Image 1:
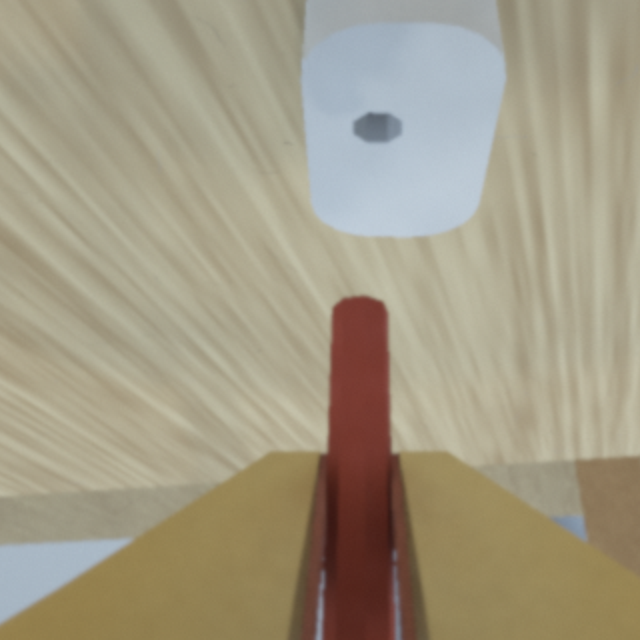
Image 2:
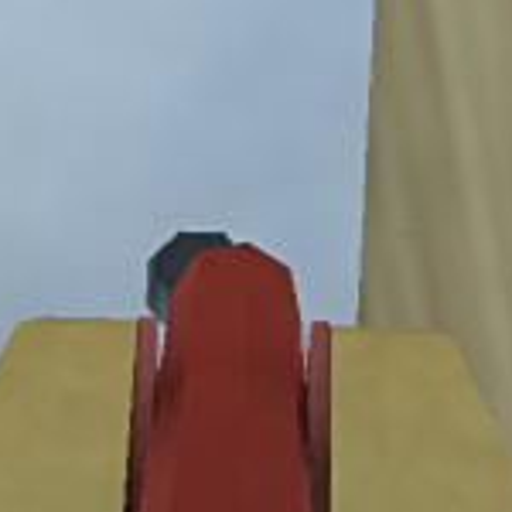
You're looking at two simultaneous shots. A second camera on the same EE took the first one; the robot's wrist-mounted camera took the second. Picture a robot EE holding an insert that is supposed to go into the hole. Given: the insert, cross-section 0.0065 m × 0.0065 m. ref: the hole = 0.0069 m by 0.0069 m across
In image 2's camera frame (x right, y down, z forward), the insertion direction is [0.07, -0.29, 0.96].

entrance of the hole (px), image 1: (377, 128)
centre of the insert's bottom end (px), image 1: (360, 309)
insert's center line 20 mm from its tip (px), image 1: (359, 481)
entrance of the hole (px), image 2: (199, 285)
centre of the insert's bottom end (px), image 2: (235, 305)
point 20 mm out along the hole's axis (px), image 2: (192, 349)
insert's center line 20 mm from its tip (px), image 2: (230, 426)
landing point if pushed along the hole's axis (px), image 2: (238, 230)
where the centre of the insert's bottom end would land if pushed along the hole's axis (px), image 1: (361, 143)
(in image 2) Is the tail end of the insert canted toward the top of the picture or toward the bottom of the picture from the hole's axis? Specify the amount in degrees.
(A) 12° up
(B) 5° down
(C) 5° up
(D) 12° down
B
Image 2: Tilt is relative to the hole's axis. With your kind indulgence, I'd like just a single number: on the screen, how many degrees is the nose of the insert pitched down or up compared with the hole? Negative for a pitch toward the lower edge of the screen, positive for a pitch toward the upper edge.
+5°
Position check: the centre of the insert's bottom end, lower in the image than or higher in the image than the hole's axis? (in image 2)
higher
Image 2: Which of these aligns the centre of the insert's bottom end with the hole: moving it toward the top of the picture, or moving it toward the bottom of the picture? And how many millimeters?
4 mm down
